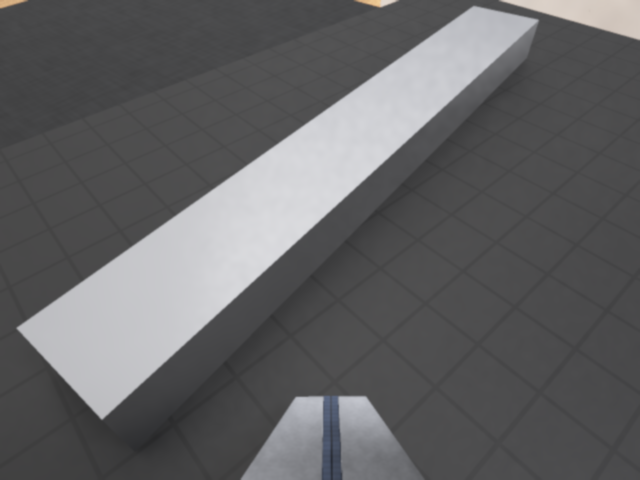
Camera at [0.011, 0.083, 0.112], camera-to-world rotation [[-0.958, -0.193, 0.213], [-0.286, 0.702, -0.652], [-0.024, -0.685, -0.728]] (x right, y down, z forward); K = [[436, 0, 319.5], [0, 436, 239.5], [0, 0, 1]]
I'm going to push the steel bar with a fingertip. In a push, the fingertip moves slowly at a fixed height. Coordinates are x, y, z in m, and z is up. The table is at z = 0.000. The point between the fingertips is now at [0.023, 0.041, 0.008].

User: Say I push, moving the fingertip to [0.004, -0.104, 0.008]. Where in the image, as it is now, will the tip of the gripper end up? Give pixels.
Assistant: [460, 109]

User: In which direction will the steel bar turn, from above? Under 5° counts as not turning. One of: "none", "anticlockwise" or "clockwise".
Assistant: none
